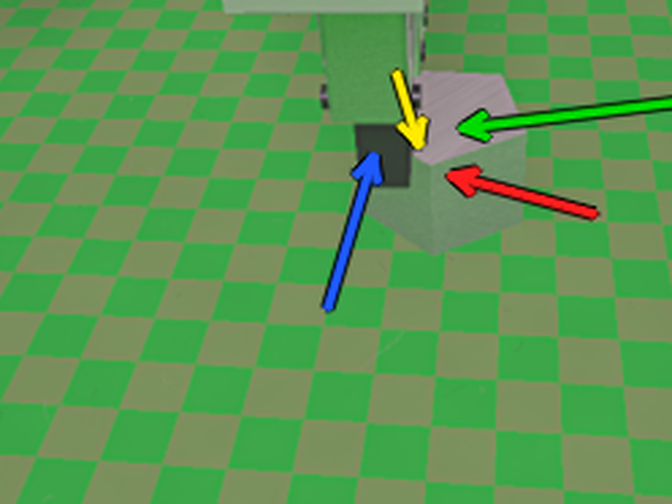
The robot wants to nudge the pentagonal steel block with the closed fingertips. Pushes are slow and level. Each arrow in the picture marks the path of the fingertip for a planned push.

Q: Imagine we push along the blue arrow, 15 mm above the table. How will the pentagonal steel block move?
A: It slides, and turns clockwise by about 35° (seen from above).
